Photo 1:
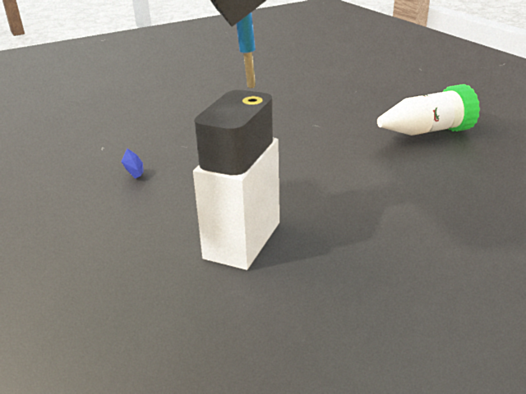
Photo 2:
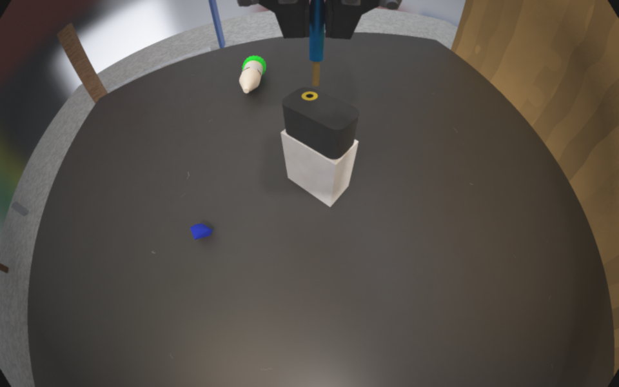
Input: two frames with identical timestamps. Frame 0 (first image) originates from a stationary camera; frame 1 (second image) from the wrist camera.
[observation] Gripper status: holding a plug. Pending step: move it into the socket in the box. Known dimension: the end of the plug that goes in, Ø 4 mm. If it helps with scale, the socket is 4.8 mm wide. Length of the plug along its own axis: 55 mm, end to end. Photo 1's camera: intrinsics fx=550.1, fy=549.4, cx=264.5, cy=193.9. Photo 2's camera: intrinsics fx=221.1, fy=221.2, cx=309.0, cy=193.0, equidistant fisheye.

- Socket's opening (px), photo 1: [252, 100]
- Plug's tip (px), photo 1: [251, 86]
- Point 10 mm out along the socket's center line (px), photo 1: [251, 80]
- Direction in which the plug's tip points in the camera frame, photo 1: [0.09, 0.82, 0.56]
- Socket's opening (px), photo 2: [309, 95]
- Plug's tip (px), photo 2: [315, 85]
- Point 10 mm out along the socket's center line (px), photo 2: [309, 82]
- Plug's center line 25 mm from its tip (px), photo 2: [316, 47]
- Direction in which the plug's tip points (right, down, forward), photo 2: [0.00, 0.45, 0.89]
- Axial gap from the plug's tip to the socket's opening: 8 mm
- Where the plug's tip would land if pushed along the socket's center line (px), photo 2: [315, 96]
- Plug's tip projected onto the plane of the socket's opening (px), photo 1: [252, 103]

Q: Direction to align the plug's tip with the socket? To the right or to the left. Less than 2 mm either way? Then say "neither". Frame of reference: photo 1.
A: neither

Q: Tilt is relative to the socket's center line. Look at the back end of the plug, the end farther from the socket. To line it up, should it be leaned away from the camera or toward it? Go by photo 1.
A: Away

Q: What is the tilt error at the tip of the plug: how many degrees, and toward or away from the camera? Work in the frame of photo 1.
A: 2° away from the camera

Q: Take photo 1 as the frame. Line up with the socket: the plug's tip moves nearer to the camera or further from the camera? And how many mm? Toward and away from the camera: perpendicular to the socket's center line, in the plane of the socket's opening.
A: 4 mm further

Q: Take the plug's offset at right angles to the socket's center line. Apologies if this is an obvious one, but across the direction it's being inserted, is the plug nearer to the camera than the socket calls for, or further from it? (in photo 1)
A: nearer
